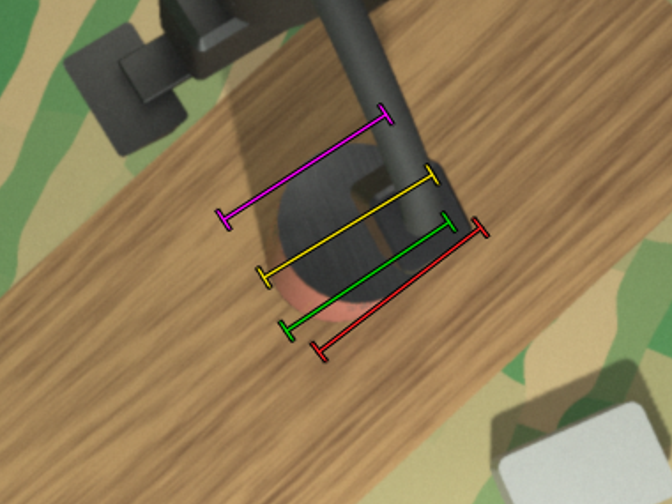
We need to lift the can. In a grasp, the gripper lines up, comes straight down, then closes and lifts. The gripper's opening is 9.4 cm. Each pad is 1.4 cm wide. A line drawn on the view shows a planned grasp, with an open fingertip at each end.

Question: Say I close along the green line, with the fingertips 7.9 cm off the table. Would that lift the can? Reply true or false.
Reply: true
